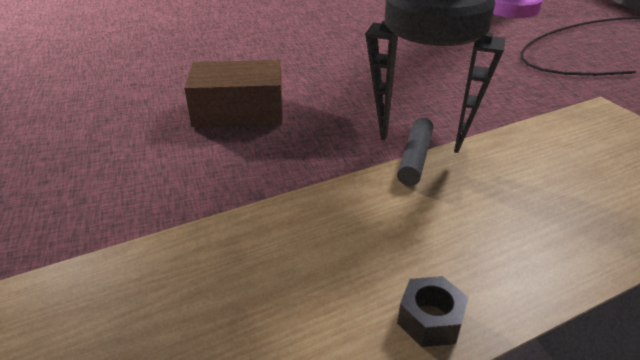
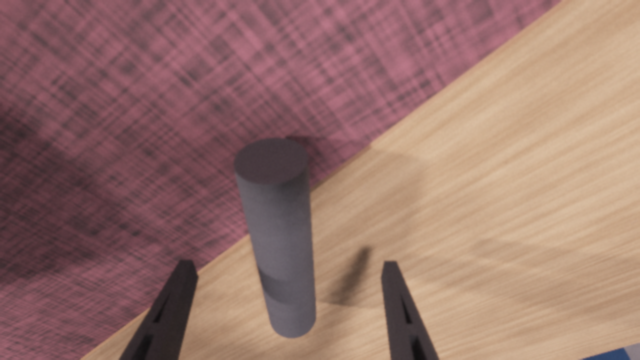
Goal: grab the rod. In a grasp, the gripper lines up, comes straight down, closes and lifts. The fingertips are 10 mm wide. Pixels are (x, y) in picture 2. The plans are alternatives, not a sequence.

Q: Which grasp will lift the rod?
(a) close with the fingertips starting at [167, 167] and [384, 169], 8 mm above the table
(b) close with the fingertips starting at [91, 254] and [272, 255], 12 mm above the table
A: (a)

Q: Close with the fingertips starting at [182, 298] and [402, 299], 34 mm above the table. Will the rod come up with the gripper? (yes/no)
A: no

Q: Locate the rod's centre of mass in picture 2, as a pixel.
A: [284, 254]

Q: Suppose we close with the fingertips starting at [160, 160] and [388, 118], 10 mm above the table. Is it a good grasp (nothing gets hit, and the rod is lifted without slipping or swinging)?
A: No.

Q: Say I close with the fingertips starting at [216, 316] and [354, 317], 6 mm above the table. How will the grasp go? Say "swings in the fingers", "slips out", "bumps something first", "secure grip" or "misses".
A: misses

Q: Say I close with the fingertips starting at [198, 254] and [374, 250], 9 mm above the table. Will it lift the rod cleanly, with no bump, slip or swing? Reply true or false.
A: true

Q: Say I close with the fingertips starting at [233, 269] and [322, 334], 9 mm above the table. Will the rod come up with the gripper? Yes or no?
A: No

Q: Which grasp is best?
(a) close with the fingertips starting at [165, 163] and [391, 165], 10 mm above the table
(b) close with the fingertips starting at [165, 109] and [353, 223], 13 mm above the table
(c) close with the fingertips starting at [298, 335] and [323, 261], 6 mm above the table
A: (a)
